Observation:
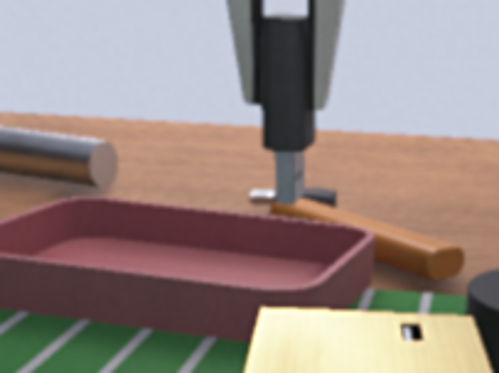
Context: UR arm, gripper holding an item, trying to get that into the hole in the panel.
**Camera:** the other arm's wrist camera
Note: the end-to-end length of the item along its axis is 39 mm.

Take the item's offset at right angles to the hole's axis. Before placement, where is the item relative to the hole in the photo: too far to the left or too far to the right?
It's too far to the left.

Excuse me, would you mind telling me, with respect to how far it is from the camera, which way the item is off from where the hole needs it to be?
Too far from the camera

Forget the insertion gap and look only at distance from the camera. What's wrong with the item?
Too far from the camera.

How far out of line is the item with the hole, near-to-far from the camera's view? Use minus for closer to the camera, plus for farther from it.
+25.8 mm
